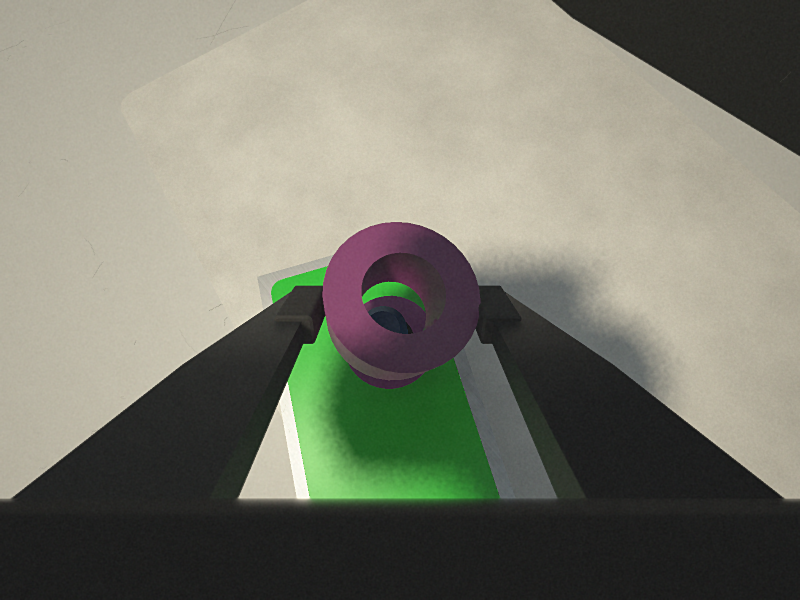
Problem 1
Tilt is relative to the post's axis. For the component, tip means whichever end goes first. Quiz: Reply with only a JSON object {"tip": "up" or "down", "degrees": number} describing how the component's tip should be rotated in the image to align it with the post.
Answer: {"tip": "up", "degrees": 4}
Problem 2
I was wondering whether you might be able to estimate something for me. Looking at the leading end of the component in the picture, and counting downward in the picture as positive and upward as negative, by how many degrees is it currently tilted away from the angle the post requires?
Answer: +4°
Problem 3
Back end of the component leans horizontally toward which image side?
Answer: Right
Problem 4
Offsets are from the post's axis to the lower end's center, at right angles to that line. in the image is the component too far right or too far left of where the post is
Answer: too far right
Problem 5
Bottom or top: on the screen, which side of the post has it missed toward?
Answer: top
